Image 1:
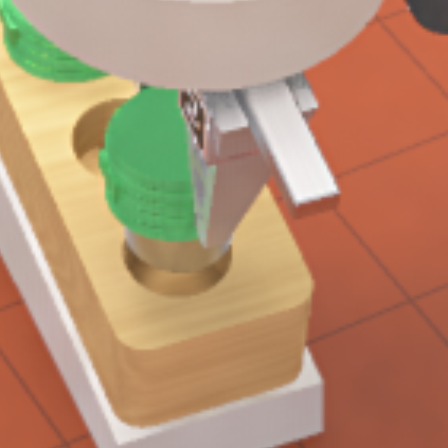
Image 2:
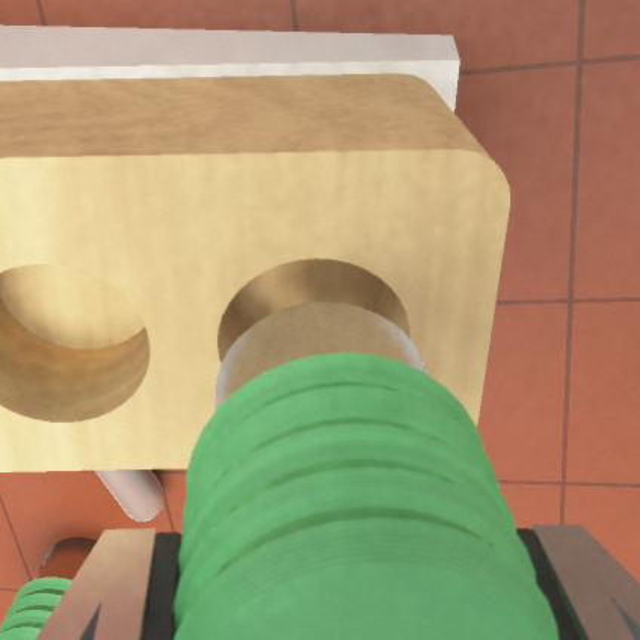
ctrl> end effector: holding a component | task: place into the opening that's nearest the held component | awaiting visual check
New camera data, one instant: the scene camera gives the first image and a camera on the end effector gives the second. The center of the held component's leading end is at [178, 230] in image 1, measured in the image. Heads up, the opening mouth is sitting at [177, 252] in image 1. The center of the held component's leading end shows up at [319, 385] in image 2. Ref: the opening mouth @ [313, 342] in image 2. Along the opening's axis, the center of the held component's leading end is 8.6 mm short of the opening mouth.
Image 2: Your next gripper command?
It's lined up and straight, so slide it straight in.
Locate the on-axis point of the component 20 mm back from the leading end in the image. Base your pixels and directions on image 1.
[181, 177]
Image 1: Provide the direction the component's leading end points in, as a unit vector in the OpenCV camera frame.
[-0.11, 0.51, 0.86]
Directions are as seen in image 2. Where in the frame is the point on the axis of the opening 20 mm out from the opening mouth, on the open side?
[329, 455]
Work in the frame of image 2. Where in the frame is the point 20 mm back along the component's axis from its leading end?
[339, 521]
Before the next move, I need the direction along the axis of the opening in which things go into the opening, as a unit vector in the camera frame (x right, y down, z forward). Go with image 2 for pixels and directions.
[-0.01, -0.43, 0.90]
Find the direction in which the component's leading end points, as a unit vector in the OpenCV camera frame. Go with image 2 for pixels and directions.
[-0.01, -0.43, 0.90]
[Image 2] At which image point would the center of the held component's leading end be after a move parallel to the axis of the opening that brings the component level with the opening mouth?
[313, 342]
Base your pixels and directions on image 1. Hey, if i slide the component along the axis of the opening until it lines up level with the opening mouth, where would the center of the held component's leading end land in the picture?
[177, 252]
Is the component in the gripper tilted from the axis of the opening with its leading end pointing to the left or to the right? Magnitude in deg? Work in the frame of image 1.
0°
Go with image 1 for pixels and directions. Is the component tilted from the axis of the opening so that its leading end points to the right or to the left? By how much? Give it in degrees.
0°
